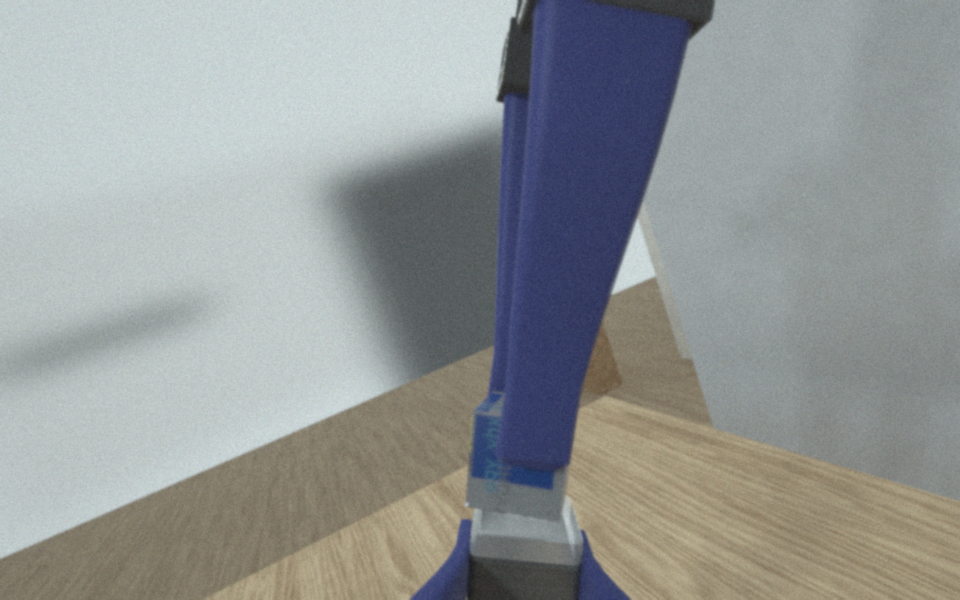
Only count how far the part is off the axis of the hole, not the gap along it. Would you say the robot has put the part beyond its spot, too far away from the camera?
No
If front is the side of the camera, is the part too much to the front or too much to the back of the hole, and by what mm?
Too much to the front, 31.9 mm.
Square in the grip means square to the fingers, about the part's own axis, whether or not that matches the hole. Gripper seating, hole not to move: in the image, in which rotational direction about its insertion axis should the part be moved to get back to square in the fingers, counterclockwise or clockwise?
Counterclockwise
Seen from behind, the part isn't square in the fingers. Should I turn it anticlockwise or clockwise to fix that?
anticlockwise
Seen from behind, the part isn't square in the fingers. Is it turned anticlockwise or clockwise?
clockwise
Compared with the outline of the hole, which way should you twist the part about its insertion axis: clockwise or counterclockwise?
Twist it counterclockwise.
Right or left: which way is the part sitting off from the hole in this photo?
left
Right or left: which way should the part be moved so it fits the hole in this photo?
right
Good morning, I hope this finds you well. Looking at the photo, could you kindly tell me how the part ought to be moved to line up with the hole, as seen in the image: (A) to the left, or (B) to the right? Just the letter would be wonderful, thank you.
B
